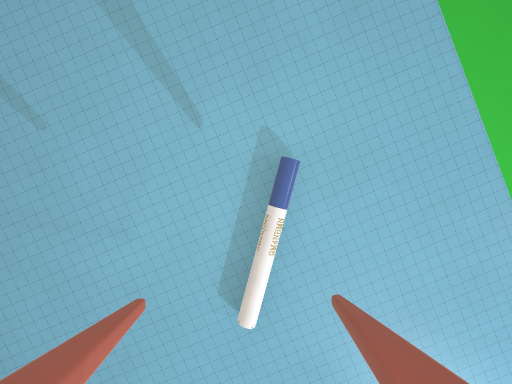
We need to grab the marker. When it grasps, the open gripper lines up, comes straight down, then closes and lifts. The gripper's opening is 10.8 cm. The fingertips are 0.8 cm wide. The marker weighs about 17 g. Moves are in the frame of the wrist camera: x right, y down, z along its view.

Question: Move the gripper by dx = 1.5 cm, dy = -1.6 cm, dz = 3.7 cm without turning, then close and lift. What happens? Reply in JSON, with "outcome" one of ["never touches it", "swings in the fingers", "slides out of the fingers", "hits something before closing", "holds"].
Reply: {"outcome": "never touches it"}
